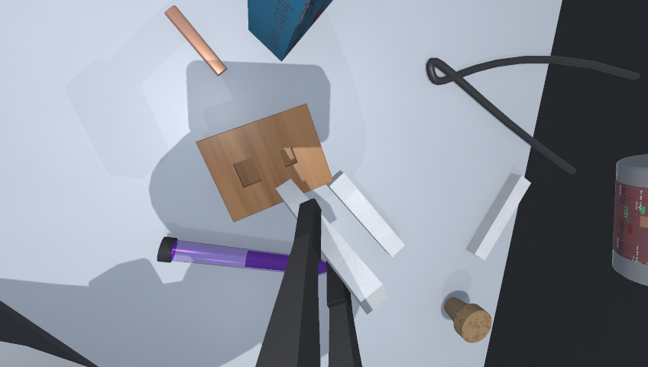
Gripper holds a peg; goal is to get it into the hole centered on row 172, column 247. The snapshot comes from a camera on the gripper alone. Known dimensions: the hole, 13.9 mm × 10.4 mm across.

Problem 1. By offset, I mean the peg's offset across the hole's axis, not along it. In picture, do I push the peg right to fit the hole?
No
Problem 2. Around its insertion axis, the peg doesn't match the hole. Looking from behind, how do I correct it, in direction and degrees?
Clockwise by 9°
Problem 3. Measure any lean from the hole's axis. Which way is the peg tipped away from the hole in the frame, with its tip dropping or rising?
rising
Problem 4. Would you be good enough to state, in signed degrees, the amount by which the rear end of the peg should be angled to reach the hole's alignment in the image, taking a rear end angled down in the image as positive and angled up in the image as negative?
-22°
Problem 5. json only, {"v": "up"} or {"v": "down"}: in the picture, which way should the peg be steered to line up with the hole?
{"v": "up"}
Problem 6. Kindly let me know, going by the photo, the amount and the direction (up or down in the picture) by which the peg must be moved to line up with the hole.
Up, 10.5 mm
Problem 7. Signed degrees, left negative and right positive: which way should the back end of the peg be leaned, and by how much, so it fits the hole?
-17°
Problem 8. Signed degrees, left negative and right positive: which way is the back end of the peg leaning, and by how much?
+17°
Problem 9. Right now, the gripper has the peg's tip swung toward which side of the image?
Left
